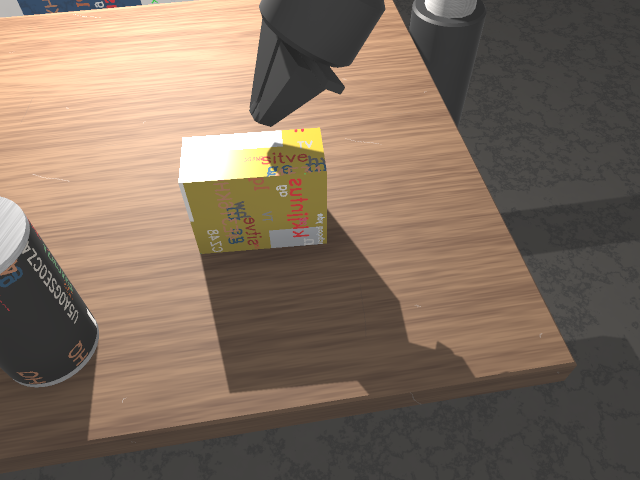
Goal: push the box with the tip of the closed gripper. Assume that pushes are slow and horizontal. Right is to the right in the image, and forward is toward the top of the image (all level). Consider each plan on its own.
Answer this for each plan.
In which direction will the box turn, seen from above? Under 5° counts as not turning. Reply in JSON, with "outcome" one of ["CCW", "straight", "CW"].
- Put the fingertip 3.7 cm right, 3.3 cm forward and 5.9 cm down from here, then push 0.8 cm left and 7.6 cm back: {"outcome": "CW"}
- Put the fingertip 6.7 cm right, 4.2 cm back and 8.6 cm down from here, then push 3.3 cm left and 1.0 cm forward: {"outcome": "straight"}
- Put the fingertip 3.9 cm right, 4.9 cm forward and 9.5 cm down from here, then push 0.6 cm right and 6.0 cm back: {"outcome": "CW"}
